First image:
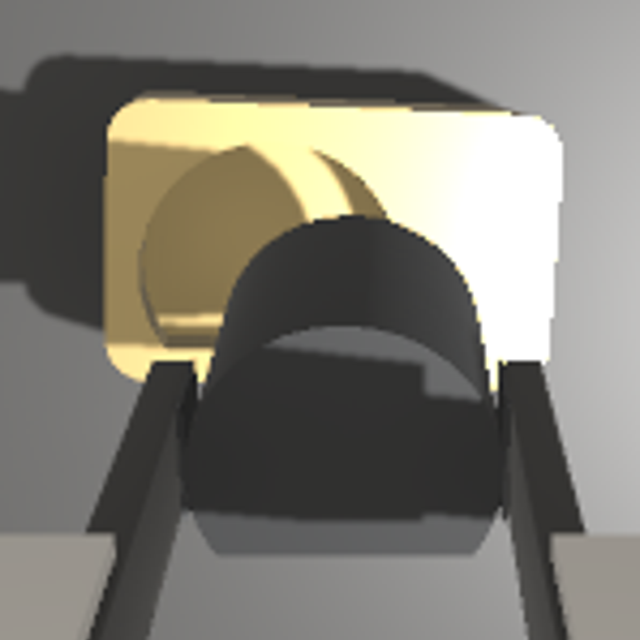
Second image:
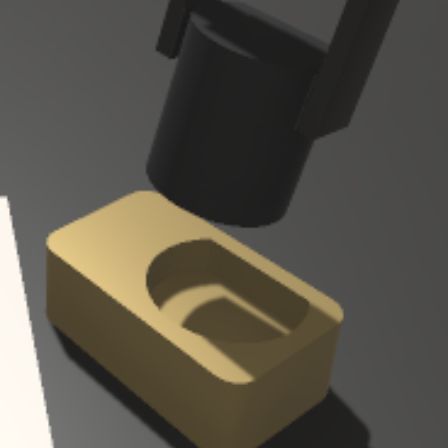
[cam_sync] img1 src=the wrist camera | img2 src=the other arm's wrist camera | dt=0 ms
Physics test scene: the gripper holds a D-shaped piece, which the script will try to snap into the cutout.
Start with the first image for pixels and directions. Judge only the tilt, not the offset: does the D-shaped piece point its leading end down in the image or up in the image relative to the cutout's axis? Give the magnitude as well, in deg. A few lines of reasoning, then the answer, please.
Leading end at [352, 339]
30 mm back along its center line: [347, 421]
If it were straight, that would be at [372, 387]
The difference has a component of 34.5 px down in the image
At about 7.41 px/mm, that's 34.5 / 7.41 = 4.7 mm
Its tail end leans asin(4.7 / 30) = 9° that way, so its leading end points up in the image
So: 9 degrees up

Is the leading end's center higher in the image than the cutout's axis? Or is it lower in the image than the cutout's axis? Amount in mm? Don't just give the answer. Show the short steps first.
Leading end at [352, 339], cutout at [271, 273]
Gap along the axis ≈ 25.8 mm
Pushed straight in, it lands at [338, 307]
Its miss has a component of 34.8 px down in the image
Scale that way ≈ 5.93 px/mm
Offset = 34.8 / 5.93 = 5.9 mm
So: 5.9 mm lower

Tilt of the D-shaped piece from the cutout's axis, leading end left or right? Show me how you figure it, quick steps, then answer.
Leading end at [352, 339]
30 mm back along its center line: [347, 421]
If it were straight, that would be at [372, 387]
The difference has a component of 25.1 px left
At about 7.62 px/mm, that's 25.1 / 7.62 = 3.3 mm
Its tail end leans asin(3.3 / 30) = 6° that way, so its leading end points right
So: right

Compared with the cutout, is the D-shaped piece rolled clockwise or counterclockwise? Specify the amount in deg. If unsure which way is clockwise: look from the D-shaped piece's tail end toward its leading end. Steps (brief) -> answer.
Across its leading end, its midline runs from [223, 339] to [480, 339]
Matched to the cutout, that would run from [223, 332] to [480, 346]
So it's rolled about 3° counterclockwise
So: 3 degrees counterclockwise

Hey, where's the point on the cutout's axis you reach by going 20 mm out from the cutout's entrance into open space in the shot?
[275, 295]

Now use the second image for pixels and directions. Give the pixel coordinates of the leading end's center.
[215, 184]

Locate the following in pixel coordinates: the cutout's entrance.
[225, 287]

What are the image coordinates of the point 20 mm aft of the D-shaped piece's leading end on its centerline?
[237, 121]

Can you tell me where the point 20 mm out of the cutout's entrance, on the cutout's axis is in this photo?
[233, 228]

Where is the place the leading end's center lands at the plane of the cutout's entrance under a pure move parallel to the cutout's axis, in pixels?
[207, 259]

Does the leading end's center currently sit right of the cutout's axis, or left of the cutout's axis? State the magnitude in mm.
5.9 mm left

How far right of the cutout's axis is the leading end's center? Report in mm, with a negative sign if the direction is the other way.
-5.9
